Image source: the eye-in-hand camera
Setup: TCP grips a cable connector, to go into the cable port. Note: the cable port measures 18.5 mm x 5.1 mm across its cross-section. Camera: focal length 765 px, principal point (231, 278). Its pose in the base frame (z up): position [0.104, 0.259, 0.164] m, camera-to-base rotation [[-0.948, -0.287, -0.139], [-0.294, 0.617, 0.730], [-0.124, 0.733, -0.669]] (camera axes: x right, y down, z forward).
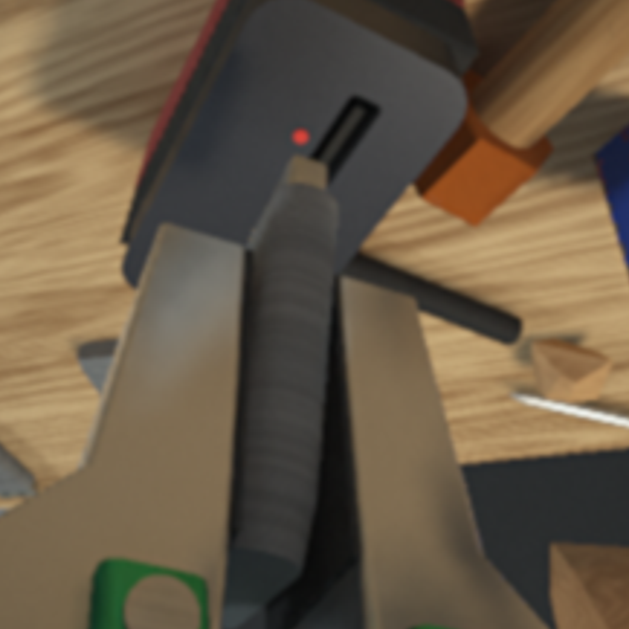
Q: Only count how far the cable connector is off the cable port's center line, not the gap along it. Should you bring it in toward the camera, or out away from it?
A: Out away from it
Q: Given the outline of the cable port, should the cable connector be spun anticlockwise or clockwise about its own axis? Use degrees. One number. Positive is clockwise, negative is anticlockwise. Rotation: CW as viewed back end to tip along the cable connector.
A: 7
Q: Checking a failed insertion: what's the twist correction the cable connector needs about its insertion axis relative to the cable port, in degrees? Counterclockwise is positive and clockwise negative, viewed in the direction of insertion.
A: -7°
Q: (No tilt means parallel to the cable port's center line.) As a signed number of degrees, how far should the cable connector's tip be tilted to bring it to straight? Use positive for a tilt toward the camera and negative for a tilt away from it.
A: -5°
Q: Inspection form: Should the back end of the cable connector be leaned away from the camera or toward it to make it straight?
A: The back end should be leaned 5° toward the camera.
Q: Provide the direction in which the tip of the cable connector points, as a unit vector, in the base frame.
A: [-0.02, -0.01, -1.00]
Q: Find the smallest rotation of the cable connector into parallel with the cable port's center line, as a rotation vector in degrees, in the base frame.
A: [6, -2, 0]
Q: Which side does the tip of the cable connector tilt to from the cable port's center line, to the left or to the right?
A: Right
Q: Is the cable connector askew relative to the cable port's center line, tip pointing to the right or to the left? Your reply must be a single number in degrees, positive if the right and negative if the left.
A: 4
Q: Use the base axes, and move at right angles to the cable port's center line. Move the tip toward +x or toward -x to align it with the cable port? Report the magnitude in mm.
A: -x, 7.2 mm
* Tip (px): (283, 210)
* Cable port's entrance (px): (333, 150)
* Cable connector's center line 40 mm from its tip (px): (240, 515)
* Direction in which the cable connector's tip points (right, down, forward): [0.14, -0.74, 0.66]
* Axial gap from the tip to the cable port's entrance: 18.5 mm
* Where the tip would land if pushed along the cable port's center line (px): (288, 130)
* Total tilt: 6°
